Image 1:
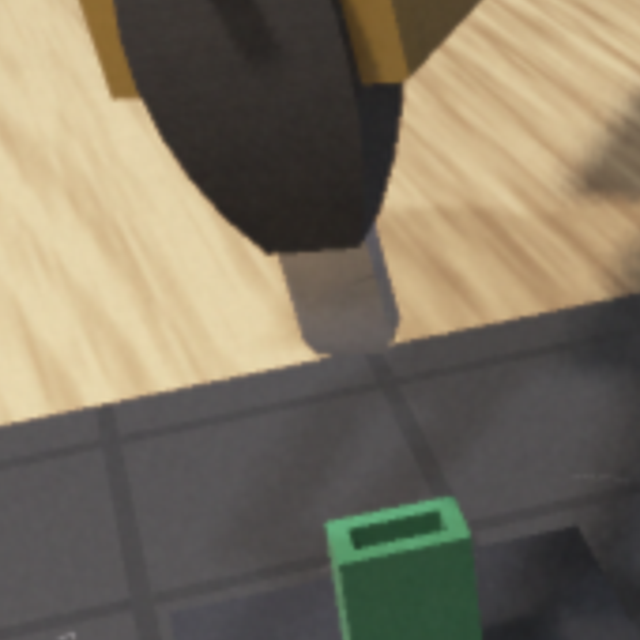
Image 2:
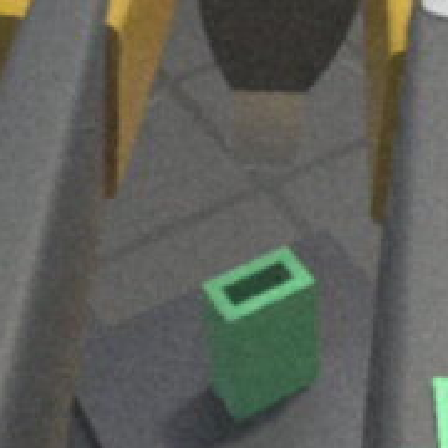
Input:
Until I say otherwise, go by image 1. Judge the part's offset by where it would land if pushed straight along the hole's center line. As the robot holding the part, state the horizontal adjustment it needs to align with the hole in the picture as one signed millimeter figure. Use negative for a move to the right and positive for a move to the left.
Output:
-2.0 mm
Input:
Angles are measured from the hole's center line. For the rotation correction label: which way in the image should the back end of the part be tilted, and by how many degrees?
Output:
Right, 7°
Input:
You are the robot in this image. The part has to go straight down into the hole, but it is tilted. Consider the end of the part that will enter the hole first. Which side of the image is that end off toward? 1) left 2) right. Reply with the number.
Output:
2
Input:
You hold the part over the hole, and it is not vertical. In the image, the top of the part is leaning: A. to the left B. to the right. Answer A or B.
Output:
A
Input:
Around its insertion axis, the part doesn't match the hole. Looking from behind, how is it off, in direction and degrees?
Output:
Clockwise by 28°
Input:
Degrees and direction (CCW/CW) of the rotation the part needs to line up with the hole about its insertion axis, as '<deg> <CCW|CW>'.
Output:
28 CCW
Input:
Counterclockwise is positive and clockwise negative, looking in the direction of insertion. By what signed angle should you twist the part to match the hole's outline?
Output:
+28°
